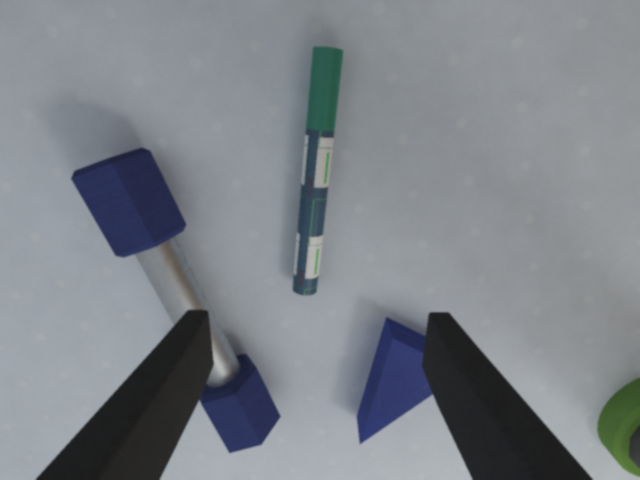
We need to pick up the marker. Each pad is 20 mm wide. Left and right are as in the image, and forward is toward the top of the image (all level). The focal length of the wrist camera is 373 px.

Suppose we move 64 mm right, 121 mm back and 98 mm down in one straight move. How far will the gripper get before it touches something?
All the way

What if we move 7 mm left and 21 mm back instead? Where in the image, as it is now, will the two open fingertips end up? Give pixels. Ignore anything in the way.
[195, 396] and [395, 398]

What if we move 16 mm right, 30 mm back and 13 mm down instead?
[274, 389] and [451, 391]

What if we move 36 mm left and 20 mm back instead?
[102, 393] and [303, 395]

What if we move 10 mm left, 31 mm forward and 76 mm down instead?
[229, 183] and [366, 185]

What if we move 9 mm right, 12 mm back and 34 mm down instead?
[261, 312] and [422, 314]

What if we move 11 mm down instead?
[221, 317] and [415, 319]

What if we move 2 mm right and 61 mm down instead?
[253, 258] and [394, 259]

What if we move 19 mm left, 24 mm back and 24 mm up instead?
[122, 471] and [367, 473]
